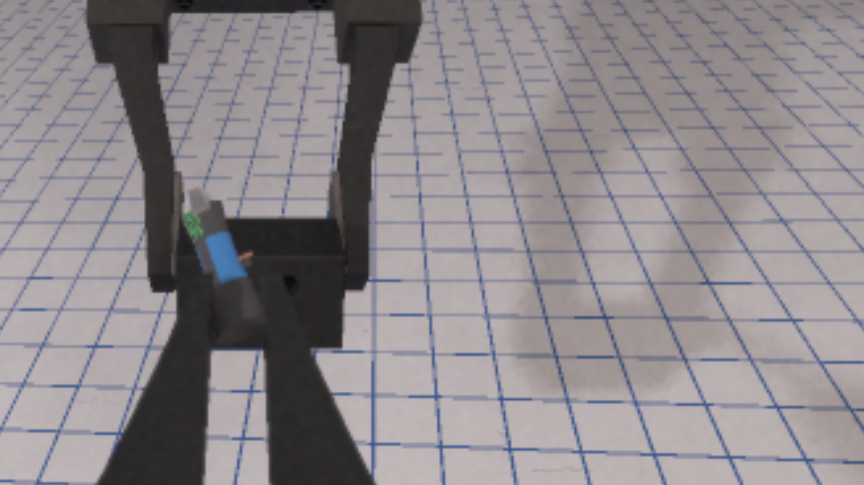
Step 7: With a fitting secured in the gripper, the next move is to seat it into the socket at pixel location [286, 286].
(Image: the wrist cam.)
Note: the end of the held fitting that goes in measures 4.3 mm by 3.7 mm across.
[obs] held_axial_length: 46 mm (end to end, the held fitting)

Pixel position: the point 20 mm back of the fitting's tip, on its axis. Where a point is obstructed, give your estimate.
(213, 243)

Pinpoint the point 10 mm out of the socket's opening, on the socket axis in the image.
(289, 316)

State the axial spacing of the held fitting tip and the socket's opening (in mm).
4.6 mm

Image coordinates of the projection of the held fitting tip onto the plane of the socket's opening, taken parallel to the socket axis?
(197, 186)

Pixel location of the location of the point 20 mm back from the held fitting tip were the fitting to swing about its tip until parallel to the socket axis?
(192, 255)

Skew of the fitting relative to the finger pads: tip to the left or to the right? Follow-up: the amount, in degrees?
left, 10 deg

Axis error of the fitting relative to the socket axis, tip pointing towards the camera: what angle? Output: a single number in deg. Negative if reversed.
-5

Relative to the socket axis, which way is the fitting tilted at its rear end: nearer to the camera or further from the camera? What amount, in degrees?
nearer, 5 deg

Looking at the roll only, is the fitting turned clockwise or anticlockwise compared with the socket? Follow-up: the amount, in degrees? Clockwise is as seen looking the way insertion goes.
Hard to tell from this view: probably between 2 deg clockwise and 28 deg anticlockwise. I'd look again from closer, or from another side.

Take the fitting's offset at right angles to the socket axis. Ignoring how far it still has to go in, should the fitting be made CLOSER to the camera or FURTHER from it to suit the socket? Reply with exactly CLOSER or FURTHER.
FURTHER

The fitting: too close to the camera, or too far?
Too close

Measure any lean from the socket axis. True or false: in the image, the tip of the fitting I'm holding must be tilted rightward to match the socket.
True
